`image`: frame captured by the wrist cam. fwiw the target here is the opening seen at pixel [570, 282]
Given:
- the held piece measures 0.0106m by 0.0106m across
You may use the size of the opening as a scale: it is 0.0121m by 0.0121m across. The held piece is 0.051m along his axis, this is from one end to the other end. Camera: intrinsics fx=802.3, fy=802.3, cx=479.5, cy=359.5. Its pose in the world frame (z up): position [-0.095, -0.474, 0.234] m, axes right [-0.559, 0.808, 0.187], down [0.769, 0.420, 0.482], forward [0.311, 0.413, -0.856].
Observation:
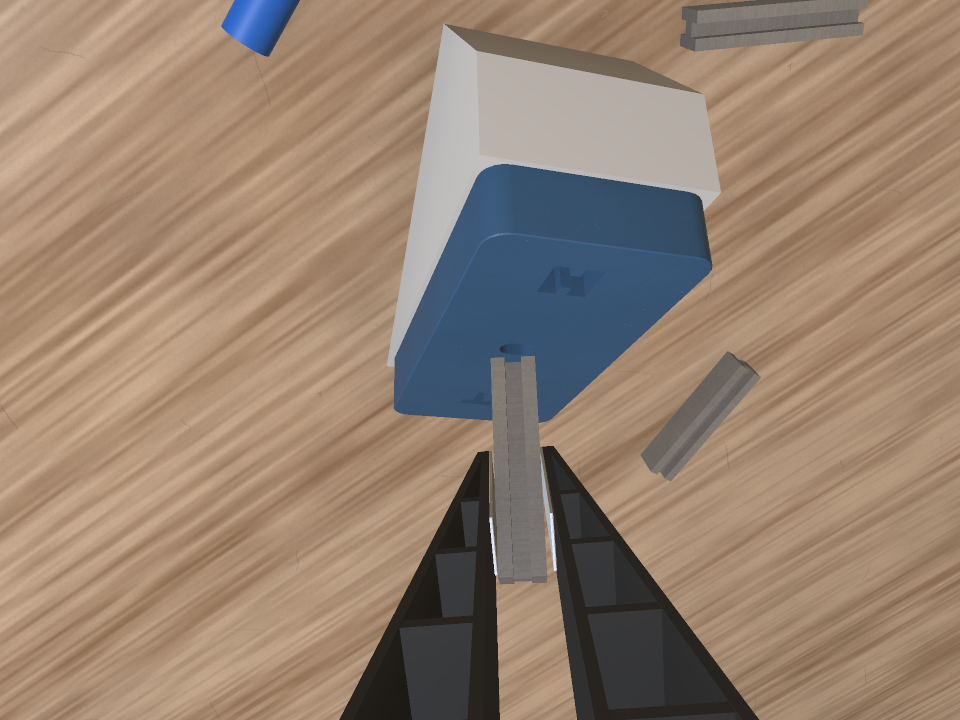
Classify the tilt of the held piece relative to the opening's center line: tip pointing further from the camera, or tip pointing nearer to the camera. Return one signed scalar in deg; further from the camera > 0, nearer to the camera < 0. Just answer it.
0
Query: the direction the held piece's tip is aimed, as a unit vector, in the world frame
[-0.57, -0.24, -0.79]
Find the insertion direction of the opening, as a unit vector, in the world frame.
[-0.57, -0.24, -0.79]
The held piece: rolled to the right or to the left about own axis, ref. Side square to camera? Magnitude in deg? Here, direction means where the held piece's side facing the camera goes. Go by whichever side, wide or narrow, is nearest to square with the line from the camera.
Left, 1°
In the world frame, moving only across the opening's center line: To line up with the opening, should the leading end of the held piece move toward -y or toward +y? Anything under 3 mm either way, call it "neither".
neither
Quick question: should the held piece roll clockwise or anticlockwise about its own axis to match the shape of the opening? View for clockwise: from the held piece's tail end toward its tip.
Clockwise
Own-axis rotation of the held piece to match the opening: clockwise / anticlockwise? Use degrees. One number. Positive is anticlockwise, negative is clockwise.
-20
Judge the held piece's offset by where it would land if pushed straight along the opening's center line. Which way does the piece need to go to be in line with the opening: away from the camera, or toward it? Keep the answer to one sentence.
It needs to go toward the camera.
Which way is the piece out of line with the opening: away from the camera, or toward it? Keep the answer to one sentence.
It is out of line away from the camera.
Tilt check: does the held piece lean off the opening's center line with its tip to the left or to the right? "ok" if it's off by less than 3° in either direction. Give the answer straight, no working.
ok
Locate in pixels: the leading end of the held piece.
(513, 365)
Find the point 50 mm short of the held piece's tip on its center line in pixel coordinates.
(522, 574)
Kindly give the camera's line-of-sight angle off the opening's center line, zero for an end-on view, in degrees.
62°
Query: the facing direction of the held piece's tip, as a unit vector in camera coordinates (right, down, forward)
[-0.03, -0.92, 0.40]
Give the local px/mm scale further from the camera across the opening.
2.1
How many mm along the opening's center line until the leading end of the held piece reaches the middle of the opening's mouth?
11.0 mm
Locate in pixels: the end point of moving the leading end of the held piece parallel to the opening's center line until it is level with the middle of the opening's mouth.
(511, 324)
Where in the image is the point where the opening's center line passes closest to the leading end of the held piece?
(574, 326)
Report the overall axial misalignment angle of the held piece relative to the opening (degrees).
0°
